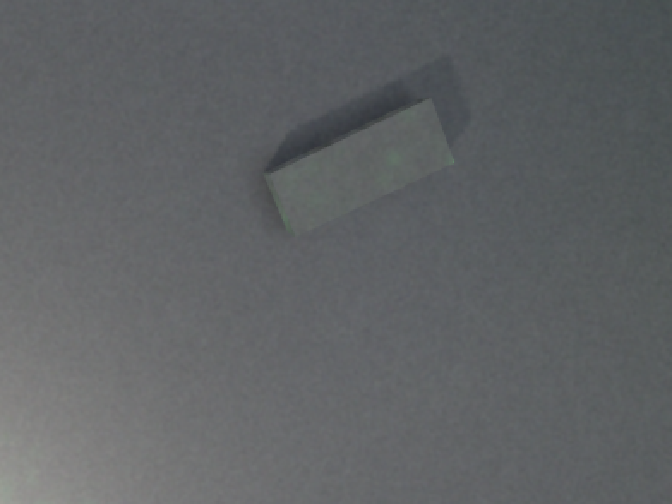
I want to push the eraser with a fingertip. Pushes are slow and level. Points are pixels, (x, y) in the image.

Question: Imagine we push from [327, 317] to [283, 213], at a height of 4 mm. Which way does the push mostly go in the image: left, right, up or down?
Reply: up

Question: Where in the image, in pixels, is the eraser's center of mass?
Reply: [356, 167]

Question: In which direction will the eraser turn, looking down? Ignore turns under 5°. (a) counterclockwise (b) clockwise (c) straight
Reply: b
